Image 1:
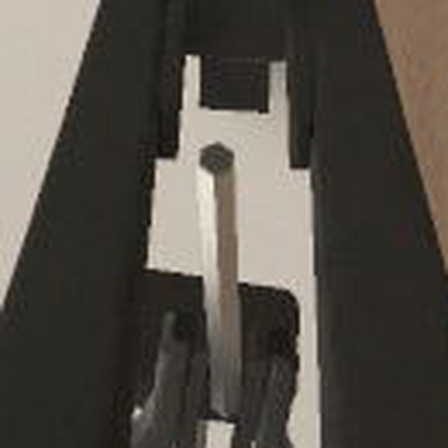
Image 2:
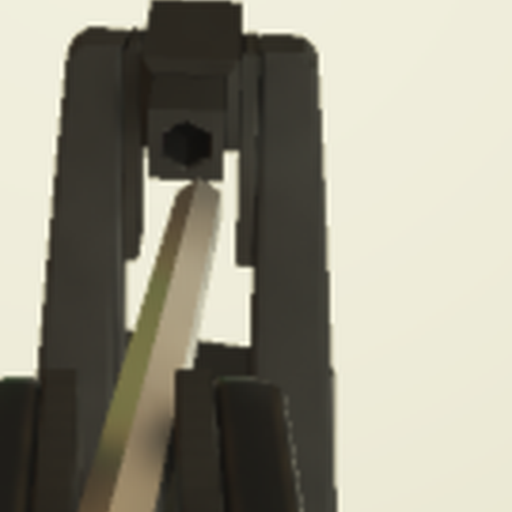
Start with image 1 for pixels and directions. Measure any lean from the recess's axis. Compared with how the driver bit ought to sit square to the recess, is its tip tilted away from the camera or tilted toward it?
Toward it
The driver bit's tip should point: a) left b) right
b
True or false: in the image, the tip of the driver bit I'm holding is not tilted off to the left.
False
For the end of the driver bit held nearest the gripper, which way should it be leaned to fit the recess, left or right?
left
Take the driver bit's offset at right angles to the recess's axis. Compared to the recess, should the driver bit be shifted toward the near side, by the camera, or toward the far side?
Toward the near side, 0.9 mm.
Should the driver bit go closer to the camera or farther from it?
Closer
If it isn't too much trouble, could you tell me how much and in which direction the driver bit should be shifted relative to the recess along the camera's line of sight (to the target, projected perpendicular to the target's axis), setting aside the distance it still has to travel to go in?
0.9 mm toward the camera
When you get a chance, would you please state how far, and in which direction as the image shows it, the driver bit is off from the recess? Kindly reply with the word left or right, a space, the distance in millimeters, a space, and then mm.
left 1.9 mm
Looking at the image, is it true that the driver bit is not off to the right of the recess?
Yes
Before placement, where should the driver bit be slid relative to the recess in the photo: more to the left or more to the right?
It should be slid more to the right.
